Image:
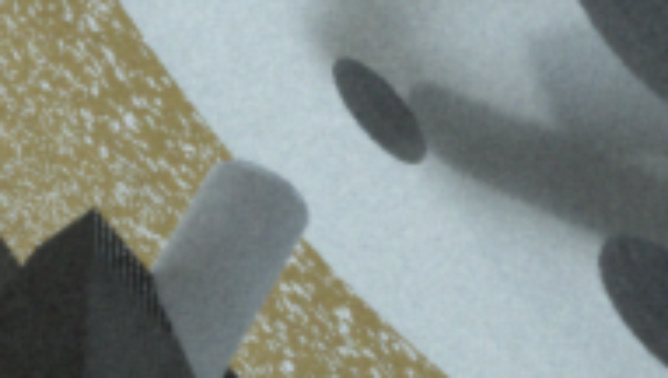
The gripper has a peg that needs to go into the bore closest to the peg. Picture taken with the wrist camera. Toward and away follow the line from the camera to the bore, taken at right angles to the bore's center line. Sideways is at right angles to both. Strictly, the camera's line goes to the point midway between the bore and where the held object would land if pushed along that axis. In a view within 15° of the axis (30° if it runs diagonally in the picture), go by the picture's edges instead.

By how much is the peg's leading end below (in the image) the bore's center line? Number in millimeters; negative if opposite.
-2

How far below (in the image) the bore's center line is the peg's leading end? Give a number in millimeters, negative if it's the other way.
-2

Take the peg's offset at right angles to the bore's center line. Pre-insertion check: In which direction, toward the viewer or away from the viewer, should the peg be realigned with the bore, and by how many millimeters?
Toward the viewer, 4 mm

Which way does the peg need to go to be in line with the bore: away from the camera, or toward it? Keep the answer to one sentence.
It needs to go toward the camera.

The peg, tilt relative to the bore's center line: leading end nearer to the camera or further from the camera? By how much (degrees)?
3° further

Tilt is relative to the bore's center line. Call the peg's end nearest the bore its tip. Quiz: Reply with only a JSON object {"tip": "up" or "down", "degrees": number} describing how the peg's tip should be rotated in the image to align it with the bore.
{"tip": "down", "degrees": 20}

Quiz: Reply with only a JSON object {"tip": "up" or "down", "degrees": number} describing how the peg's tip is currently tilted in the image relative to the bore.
{"tip": "up", "degrees": 20}

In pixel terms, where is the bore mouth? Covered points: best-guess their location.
(378, 111)

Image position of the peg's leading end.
(266, 183)

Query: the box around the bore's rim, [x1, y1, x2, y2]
[333, 57, 426, 164]

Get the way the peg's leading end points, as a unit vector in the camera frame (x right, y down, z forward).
[0.52, -0.78, 0.33]

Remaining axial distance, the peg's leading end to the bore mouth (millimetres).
12 mm

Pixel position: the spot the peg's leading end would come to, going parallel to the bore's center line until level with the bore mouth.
(355, 109)

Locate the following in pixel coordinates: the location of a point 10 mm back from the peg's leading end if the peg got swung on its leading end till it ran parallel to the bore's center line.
(188, 247)

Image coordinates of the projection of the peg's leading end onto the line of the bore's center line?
(287, 189)

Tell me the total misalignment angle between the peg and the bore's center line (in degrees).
20
